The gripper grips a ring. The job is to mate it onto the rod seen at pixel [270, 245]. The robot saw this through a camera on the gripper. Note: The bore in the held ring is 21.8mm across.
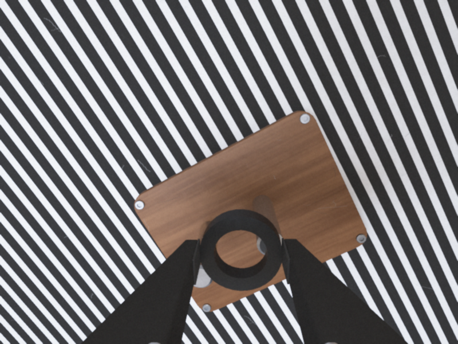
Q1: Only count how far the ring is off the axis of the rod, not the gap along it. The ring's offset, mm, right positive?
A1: -13 mm

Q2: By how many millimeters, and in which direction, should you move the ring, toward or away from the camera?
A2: 5 mm away from the camera

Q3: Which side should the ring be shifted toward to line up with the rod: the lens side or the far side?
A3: the far side
